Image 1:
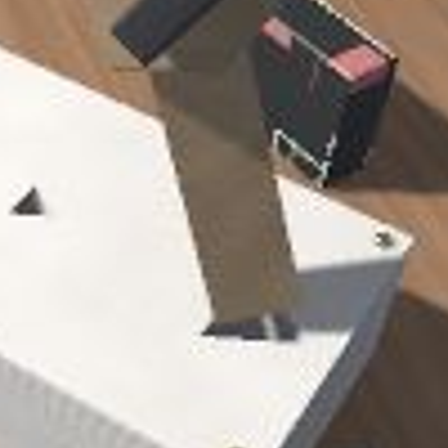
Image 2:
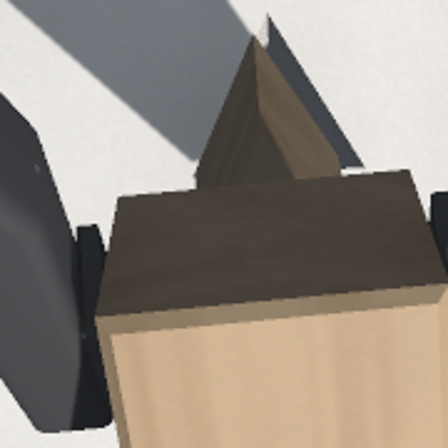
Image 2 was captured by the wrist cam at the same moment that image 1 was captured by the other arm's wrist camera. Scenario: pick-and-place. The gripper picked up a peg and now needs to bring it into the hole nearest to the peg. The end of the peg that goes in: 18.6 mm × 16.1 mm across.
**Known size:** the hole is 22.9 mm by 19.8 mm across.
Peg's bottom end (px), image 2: (262,120)
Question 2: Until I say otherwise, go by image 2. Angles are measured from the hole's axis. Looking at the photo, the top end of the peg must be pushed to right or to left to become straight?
left
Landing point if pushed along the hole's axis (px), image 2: (263,123)
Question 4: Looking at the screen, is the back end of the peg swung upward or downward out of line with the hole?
downward
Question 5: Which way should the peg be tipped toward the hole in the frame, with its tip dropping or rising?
dropping
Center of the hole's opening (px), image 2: (274,120)
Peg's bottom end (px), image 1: (257,300)
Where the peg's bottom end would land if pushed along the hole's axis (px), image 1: (255,310)
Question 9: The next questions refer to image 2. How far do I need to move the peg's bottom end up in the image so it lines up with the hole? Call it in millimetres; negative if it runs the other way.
0
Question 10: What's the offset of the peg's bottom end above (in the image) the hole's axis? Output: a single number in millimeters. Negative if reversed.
0
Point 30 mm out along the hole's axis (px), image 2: (273,87)
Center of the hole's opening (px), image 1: (253,316)
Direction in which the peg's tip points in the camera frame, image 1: [0.26, 0.82, 0.51]
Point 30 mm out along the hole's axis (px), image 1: (278,215)
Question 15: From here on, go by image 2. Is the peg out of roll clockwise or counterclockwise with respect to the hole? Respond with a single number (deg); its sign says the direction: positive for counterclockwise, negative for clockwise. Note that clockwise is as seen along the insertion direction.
2
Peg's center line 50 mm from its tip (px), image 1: (208,95)
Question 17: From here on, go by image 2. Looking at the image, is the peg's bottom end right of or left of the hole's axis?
Left
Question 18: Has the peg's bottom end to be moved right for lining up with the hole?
Yes
